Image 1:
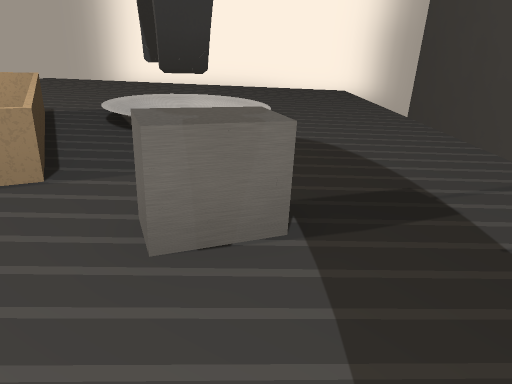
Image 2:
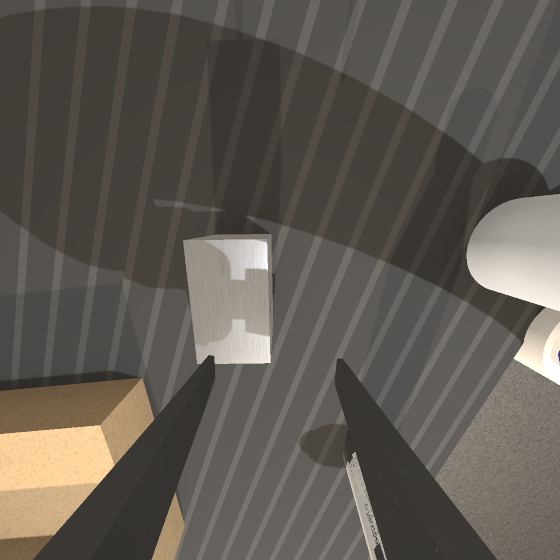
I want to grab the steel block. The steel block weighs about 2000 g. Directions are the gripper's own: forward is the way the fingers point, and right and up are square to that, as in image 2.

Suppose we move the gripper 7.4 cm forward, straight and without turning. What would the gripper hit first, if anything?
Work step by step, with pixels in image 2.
Path of the gripper's tip: (275, 369) to (276, 315)
Height above the table: 9.4 cm to 2.1 cm
After 2.6 cm, a finger hits the steel block at (226, 351).
Answer: The steel block

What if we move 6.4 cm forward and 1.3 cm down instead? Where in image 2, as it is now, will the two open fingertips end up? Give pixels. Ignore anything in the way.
(237, 333) and (315, 335)

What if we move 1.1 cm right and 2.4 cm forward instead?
(242, 344) and (343, 346)

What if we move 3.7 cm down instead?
(217, 424) and (330, 427)

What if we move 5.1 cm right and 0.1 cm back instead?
(312, 371) and (433, 374)
